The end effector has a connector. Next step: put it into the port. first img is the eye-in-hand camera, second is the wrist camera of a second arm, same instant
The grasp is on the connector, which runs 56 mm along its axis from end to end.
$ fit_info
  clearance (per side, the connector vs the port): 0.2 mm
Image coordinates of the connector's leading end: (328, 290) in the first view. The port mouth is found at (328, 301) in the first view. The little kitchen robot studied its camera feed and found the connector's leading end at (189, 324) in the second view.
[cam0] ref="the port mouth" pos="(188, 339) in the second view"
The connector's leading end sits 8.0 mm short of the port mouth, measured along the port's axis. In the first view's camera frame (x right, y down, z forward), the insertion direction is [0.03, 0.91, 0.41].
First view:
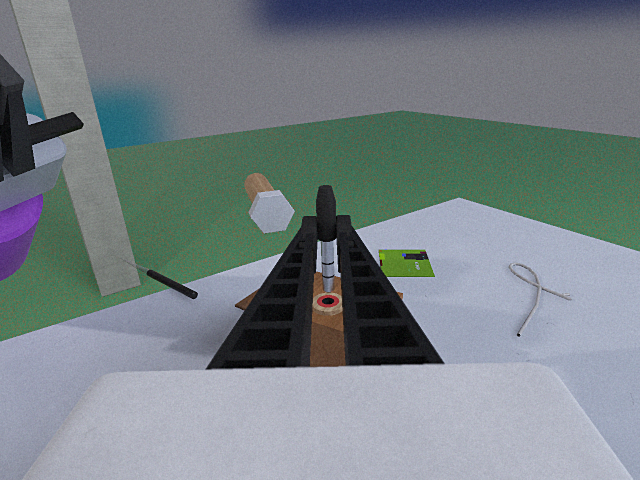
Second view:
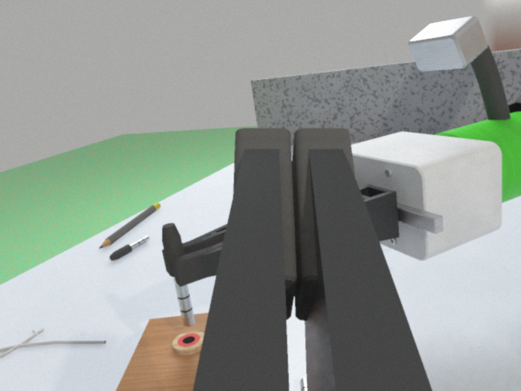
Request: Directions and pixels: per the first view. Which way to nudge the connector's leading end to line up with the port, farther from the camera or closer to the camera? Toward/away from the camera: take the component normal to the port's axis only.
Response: farther

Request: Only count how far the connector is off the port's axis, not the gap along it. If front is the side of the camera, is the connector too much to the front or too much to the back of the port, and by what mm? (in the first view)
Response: Too much to the front, 2.2 mm.
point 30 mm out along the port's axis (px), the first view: (326, 250)
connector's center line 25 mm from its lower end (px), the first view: (327, 246)
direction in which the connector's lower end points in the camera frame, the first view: [0.03, 0.91, 0.41]
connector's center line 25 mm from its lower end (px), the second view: (180, 281)
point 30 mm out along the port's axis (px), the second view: (177, 288)
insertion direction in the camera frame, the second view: [0.14, 0.95, 0.29]
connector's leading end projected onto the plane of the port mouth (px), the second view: (192, 337)
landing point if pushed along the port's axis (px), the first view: (329, 303)
